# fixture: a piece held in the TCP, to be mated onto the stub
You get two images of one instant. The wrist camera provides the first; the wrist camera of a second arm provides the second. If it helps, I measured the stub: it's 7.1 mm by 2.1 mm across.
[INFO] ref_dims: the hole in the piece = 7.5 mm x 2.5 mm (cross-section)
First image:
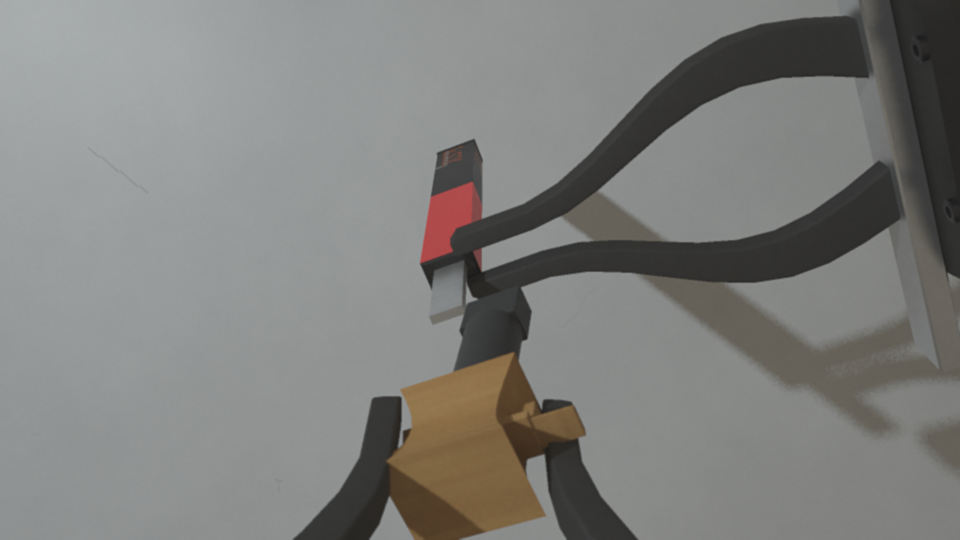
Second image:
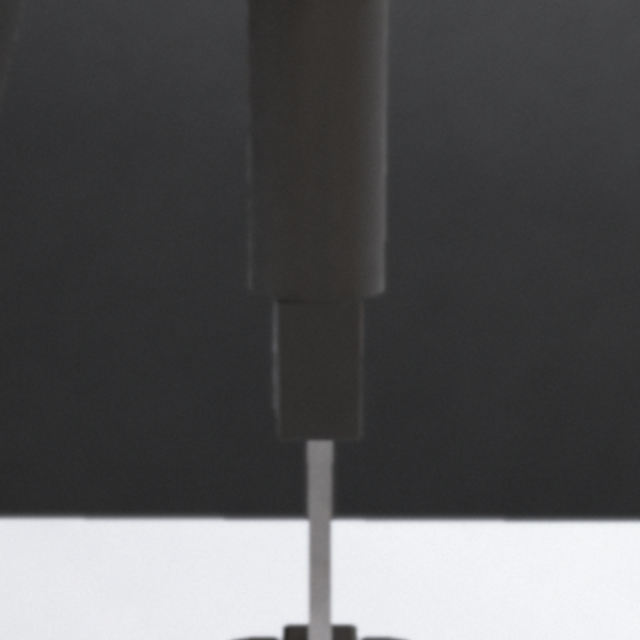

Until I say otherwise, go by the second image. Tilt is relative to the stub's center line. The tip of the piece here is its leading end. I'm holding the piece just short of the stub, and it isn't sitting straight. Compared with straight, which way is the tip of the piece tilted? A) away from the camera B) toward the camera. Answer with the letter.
B
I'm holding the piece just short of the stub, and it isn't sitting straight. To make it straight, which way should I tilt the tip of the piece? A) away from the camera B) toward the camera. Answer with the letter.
A
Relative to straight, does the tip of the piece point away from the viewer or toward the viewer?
toward
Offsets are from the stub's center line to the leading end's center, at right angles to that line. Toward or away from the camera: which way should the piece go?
Away from the camera
